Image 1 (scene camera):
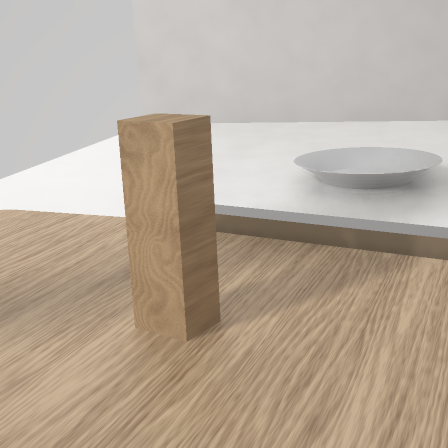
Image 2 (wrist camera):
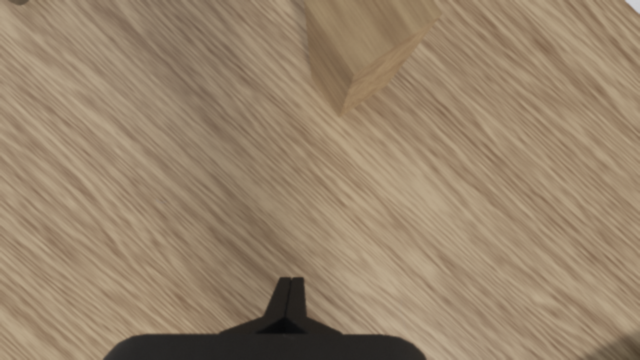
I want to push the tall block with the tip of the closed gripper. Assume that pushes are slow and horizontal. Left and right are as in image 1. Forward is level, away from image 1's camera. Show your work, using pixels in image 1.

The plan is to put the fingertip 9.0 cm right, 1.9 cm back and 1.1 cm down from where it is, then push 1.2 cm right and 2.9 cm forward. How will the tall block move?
Center of mass: (171, 225)
Path: (130, 174) to (163, 161)
The push is 8.7 cm up, and the edge of the base is 1.5 cm past the center of mass.
Tipping takes table friction over about 0.2, and most tables have more.
Answer: It starts to tip over.
